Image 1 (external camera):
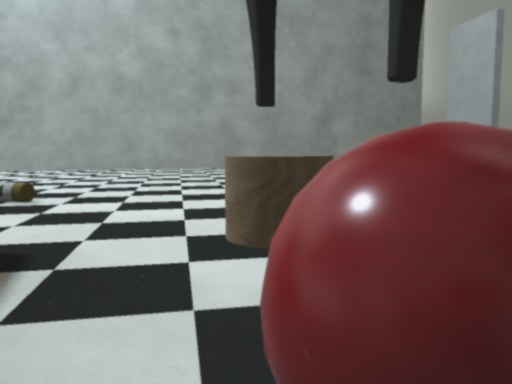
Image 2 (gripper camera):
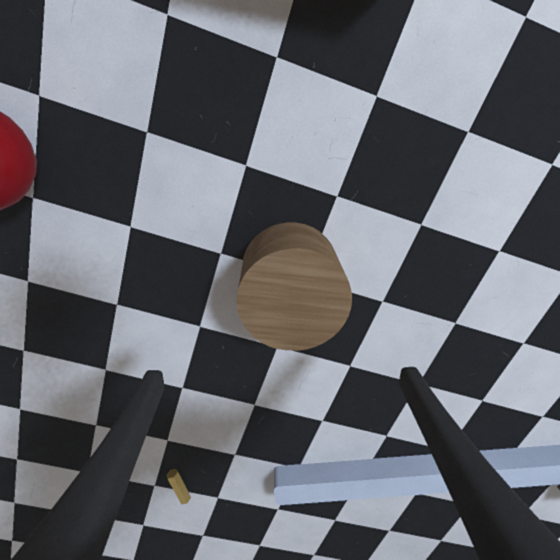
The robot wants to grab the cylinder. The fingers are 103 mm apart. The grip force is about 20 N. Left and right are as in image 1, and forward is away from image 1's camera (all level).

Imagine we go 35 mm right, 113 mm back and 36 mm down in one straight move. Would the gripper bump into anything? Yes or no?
No
